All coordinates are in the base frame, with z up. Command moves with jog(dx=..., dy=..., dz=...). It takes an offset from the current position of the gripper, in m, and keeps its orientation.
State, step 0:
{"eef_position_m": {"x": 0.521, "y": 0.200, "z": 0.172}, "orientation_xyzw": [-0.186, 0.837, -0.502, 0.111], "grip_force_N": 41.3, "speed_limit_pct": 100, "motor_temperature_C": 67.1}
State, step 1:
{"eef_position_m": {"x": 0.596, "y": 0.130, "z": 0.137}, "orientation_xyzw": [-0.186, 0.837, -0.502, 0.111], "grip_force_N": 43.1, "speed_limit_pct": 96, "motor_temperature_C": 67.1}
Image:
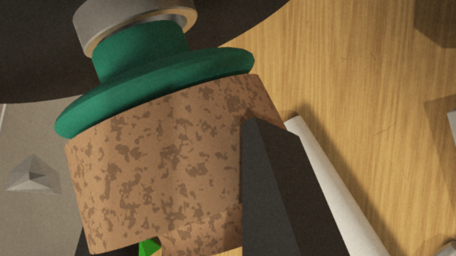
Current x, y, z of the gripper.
{"x": 0.596, "y": 0.130, "z": 0.137}
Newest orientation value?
[-0.186, 0.837, -0.502, 0.111]
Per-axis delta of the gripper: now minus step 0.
{"x": 0.075, "y": -0.070, "z": -0.035}
